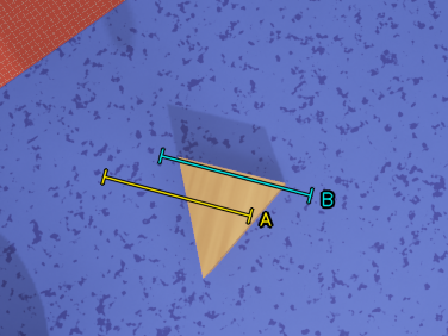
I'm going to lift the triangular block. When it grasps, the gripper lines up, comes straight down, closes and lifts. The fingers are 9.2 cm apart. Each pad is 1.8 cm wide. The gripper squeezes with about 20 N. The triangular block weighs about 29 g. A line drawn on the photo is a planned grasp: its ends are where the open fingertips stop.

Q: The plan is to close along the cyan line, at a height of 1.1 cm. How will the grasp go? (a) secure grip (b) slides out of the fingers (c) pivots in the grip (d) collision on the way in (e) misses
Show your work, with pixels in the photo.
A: Open fingertips: (161, 155) and (310, 195)
Way in: clear.
The fingers overlap it by 1.4 cm from their tips.
Width at the pads: 6.1 cm
Once gripped, the pads press on it head-on.
Weight: about 29 g
Center of mass: (226, 205), 1.8 cm horizontally from the middle of where it's gripped
The pads can hold that.
Answer: a
